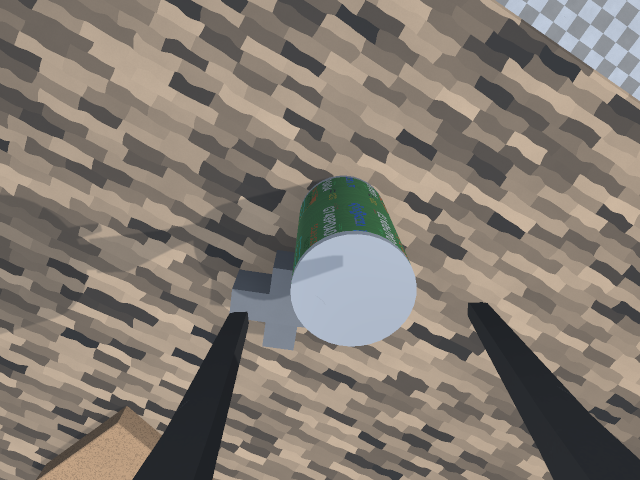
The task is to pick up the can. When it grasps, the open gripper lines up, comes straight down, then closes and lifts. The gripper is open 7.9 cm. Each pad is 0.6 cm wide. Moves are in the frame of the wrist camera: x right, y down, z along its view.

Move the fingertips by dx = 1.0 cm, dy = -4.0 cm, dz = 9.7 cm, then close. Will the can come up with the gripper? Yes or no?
No

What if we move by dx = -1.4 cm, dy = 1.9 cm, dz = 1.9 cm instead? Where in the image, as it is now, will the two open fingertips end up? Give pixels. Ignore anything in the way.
(221, 355) and (418, 348)

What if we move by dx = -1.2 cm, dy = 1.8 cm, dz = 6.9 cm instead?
(245, 330) and (401, 324)

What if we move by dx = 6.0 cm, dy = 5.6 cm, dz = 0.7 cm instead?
(411, 461) and (622, 453)

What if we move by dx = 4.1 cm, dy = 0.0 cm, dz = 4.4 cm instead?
(353, 301) and (527, 294)
